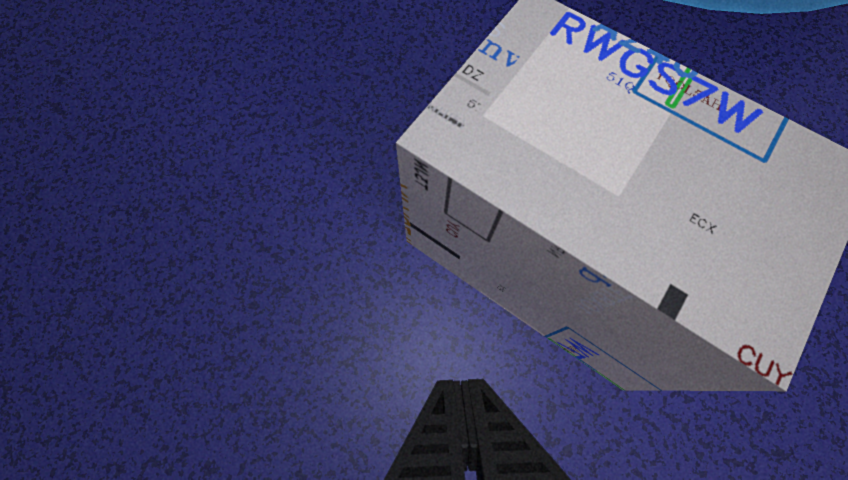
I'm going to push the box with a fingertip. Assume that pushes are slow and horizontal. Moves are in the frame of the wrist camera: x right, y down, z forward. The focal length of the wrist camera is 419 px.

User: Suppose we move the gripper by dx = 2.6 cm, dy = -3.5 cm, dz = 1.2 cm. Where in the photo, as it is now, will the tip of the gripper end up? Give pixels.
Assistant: (545, 260)

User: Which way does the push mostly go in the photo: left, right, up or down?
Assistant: up

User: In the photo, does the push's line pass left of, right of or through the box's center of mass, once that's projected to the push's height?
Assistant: Through it

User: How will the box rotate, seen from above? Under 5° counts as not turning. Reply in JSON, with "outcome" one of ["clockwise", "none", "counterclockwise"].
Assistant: {"outcome": "none"}
